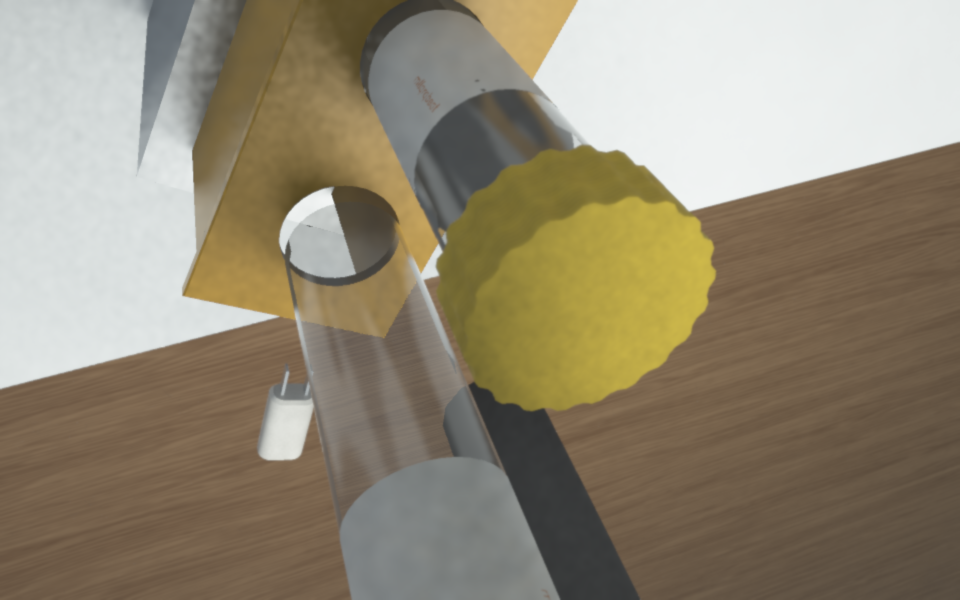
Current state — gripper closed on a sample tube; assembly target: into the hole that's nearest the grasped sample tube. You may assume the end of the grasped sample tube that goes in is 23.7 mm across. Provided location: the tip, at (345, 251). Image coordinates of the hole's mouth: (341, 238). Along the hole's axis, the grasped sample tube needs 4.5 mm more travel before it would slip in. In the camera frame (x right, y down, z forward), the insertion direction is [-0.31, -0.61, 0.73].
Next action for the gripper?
It's lined up and straight, so slide it straight in.
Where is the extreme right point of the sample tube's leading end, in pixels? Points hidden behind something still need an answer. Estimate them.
(397, 236)
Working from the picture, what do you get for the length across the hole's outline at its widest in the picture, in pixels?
122 px
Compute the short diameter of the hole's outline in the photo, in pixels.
99 px
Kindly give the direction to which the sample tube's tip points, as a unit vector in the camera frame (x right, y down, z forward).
[-0.31, -0.61, 0.73]
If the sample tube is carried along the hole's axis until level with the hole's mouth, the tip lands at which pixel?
(341, 238)
